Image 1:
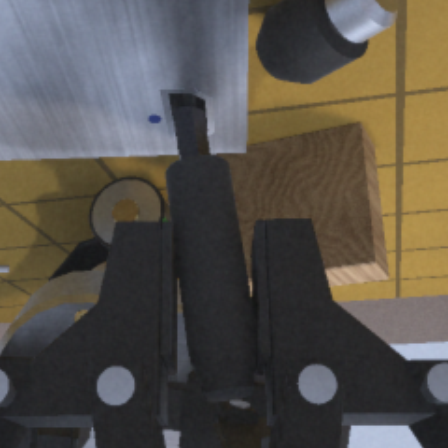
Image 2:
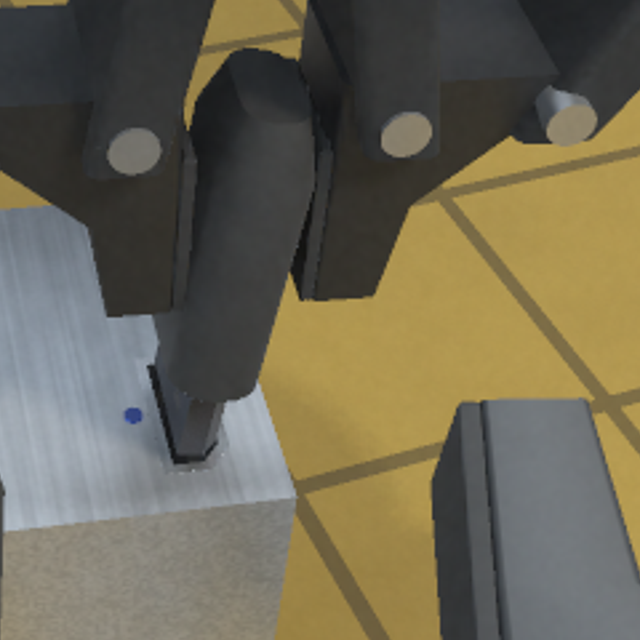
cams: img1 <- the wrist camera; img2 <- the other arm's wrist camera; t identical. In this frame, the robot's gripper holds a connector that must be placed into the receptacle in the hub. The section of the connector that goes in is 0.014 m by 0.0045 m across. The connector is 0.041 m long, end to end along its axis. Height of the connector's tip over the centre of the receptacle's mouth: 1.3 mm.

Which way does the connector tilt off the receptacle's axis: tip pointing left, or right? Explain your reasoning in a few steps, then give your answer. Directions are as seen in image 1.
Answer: Tip at [189, 126]
30 mm back along its center line: [217, 315]
If it were straight, that would be at [190, 318]
The difference has a component of 26.9 px right
At about 7.18 px/mm, that's 26.9 / 7.18 = 3.7 mm
Its back end leans asin(3.7 / 30) = 7° that way, so its tip points left
=> left
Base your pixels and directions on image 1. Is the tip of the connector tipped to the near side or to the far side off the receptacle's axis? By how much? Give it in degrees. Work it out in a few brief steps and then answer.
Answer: If it were straight, the connector would be seen about 62° from end-on
It's seen about 62° from end-on
Its back end leans 62 - 62 = 0°
=> 0 degrees
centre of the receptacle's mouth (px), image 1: [189, 116]
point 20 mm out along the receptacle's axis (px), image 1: [190, 239]
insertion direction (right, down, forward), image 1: [0.00, -0.92, 0.39]
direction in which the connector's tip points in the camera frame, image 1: [-0.13, -0.91, 0.40]
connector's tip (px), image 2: [185, 407]
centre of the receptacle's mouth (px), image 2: [183, 411]
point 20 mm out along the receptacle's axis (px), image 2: [195, 269]
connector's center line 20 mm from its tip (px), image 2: [223, 262]
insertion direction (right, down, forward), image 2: [-0.05, 0.73, 0.68]
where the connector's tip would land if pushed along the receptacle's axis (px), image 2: [185, 416]
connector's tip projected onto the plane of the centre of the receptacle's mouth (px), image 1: [189, 119]
